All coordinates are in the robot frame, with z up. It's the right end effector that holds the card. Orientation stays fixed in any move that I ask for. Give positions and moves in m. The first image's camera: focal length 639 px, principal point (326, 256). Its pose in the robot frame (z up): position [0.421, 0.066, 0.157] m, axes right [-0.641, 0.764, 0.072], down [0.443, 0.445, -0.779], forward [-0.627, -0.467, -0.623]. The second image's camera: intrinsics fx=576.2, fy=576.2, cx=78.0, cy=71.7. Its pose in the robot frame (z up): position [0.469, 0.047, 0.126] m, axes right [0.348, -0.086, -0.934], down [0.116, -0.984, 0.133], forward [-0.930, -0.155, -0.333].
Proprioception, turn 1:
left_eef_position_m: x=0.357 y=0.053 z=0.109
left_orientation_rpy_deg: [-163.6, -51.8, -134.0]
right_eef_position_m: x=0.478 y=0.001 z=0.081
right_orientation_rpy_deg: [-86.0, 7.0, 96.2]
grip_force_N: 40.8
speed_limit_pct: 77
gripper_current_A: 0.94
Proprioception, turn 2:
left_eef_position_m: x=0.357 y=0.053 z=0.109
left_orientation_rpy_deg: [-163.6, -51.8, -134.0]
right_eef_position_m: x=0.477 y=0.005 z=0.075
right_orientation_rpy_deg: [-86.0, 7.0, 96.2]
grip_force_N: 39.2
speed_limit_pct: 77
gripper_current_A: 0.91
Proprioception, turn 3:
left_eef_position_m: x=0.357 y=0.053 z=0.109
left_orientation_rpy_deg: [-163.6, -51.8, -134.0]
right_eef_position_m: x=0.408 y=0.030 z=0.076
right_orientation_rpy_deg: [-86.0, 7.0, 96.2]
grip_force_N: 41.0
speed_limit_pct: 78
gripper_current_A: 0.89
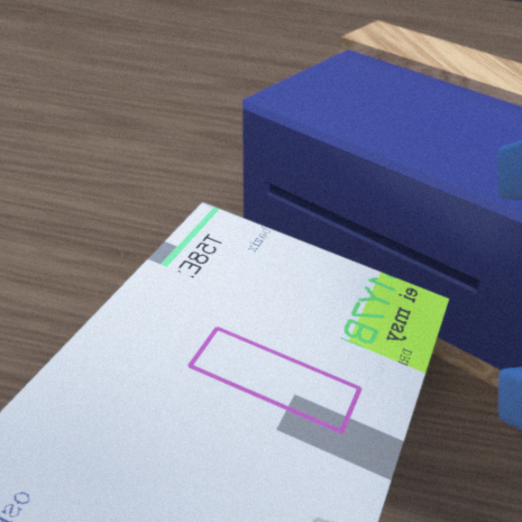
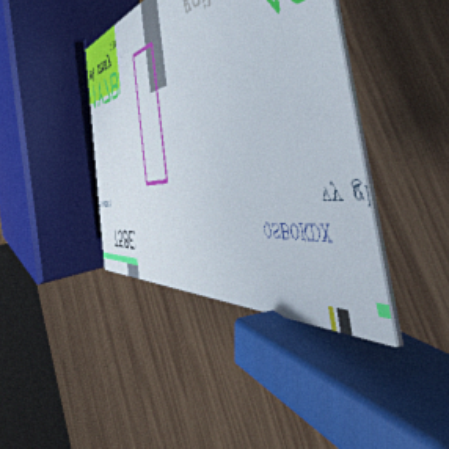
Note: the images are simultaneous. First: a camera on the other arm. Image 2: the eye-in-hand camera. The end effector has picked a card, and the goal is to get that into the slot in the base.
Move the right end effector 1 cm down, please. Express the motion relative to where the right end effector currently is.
x=0.000 y=0.000 z=-0.010
